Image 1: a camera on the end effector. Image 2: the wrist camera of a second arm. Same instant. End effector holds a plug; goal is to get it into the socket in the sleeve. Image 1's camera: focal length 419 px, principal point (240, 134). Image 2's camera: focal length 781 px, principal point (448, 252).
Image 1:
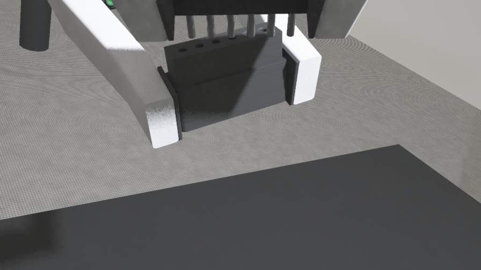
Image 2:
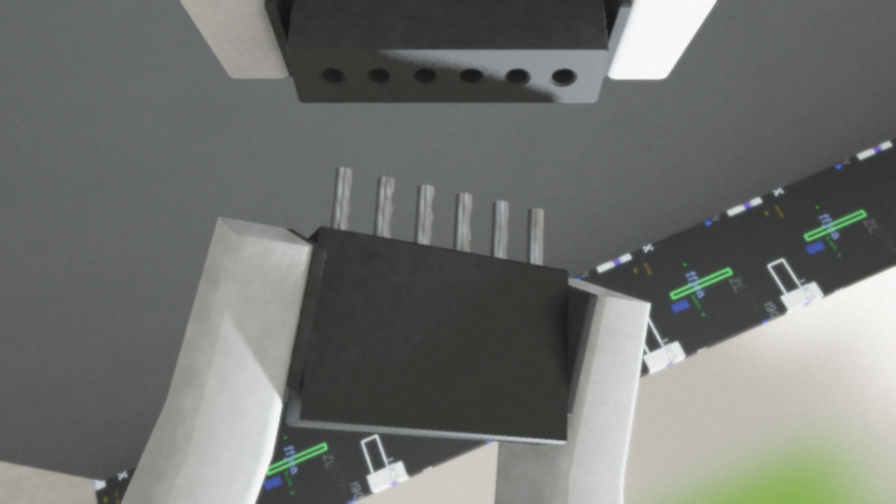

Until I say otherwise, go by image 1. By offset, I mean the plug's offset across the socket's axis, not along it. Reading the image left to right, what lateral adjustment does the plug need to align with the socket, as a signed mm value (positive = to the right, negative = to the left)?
-4.7 mm
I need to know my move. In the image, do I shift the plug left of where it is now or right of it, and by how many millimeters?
Left of it, 4.7 mm
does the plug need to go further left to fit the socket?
yes
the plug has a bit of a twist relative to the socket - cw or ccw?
cw
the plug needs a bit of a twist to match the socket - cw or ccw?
ccw
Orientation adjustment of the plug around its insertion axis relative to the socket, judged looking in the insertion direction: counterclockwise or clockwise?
counterclockwise
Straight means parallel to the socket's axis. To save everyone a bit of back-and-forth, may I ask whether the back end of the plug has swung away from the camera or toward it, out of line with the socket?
Toward
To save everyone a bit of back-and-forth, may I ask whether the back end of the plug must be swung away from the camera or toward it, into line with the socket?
Away
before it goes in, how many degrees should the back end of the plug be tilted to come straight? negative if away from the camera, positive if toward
-11.3°
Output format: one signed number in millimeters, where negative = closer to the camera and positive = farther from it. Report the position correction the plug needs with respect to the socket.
12.3
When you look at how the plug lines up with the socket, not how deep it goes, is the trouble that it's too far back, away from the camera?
No
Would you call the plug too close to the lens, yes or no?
Yes
